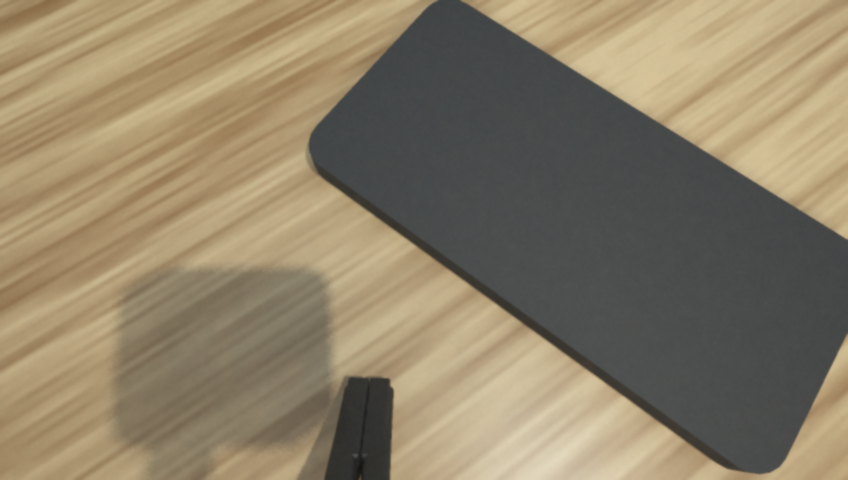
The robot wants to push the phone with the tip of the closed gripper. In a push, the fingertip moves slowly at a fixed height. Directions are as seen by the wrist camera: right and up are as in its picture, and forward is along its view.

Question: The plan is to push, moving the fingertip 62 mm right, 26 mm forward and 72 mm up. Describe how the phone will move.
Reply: It slides, and turns clockwise by about 30° (seen from above).

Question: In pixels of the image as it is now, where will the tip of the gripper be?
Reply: [581, 129]

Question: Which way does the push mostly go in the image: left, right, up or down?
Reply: up

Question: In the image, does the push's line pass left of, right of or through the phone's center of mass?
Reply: Left of it
